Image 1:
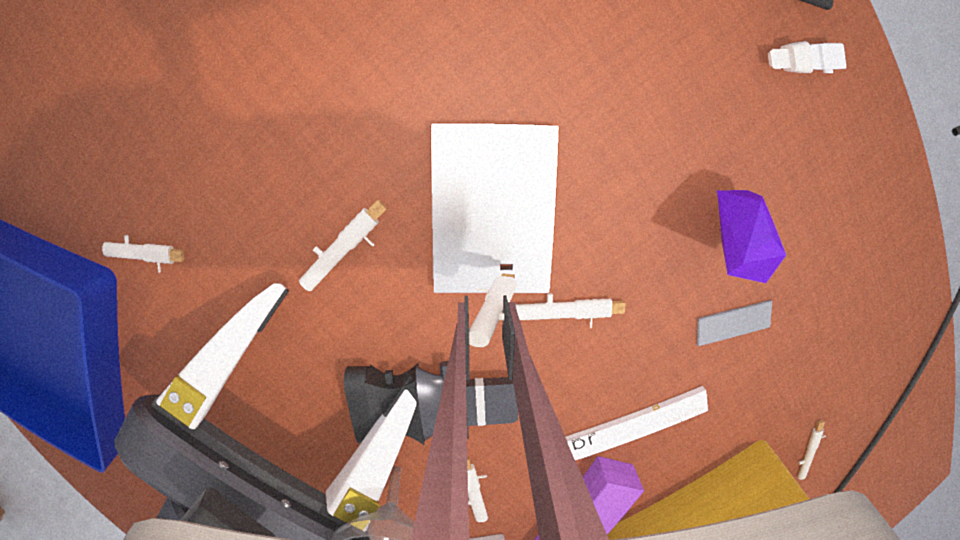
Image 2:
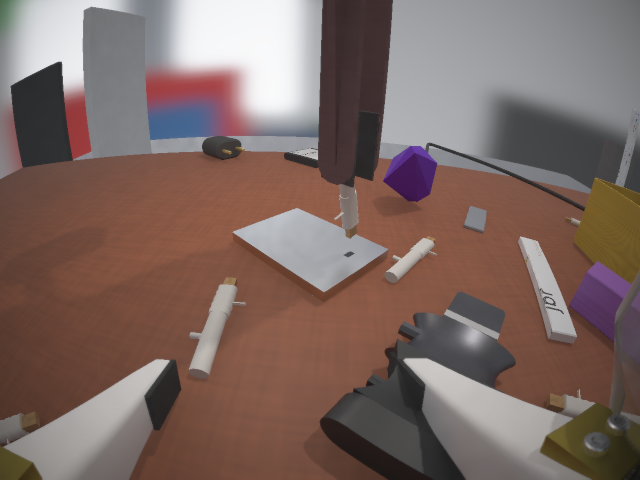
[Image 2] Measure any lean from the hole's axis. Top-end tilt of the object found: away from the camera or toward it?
The top end is tilted 14° toward the camera.
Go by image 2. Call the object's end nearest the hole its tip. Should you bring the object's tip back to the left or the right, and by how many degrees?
The left, 8°
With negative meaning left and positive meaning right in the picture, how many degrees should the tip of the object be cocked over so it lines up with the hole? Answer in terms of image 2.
-8°
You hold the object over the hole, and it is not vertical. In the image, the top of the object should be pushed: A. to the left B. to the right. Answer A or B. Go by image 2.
B
